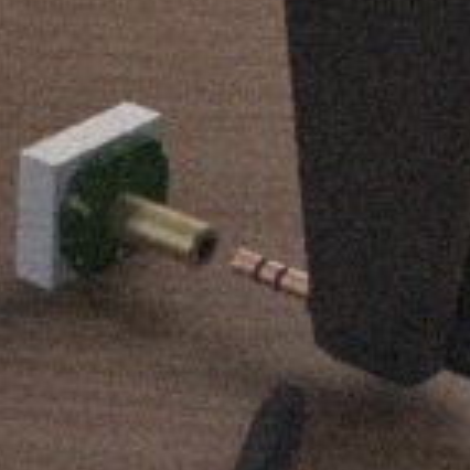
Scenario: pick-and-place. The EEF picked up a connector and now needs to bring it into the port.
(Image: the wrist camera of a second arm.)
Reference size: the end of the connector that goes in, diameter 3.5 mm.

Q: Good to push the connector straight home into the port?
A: Yes. It's lined up and straight, so push it straight in.
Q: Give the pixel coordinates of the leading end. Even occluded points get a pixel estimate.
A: [236, 260]
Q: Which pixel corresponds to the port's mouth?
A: [205, 248]
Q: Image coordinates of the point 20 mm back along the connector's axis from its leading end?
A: [357, 308]
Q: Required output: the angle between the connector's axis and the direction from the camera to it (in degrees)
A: 58
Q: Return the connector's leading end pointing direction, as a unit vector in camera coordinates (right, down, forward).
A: [-0.68, -0.29, 0.67]
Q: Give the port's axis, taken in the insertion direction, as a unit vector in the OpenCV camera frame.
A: [-0.70, -0.30, 0.65]
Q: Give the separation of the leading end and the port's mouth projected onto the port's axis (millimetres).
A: 5.4
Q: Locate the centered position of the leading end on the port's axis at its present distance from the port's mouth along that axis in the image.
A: [236, 261]
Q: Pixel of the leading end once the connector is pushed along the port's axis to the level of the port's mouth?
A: [205, 248]
